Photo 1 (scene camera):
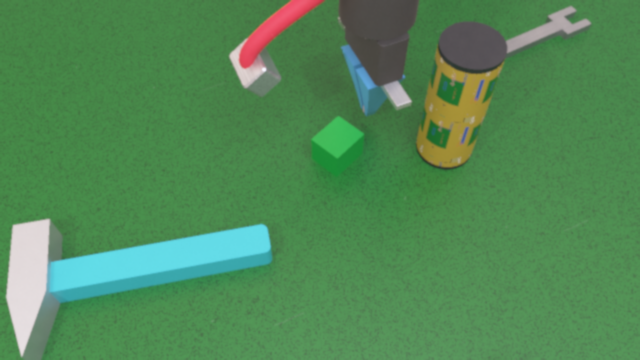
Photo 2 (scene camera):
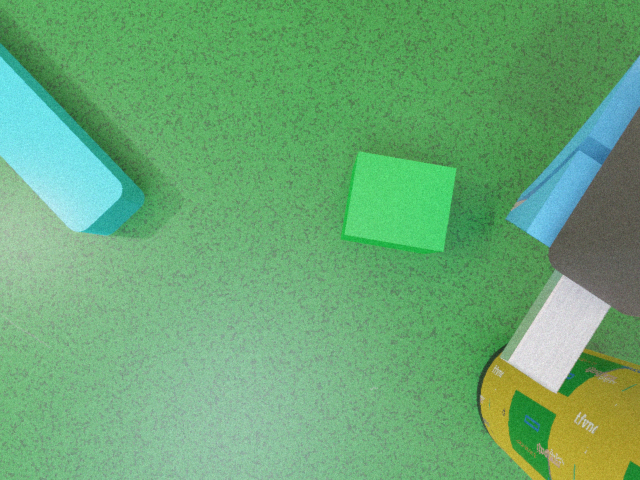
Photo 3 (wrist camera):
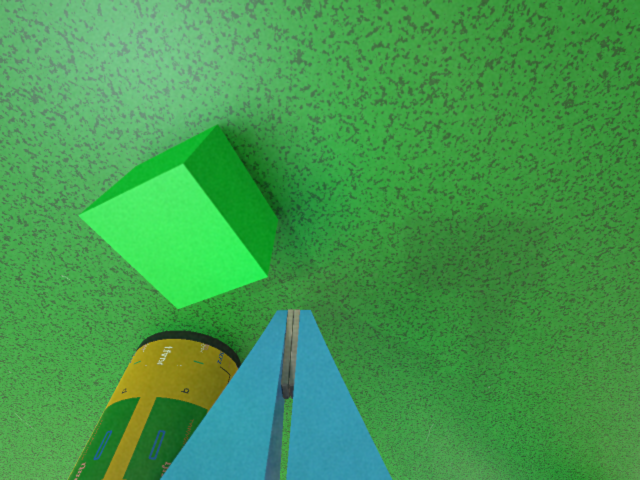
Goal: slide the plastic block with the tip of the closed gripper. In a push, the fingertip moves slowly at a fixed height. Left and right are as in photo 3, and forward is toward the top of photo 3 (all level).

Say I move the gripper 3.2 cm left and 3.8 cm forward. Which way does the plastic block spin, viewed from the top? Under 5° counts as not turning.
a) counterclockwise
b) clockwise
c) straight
b
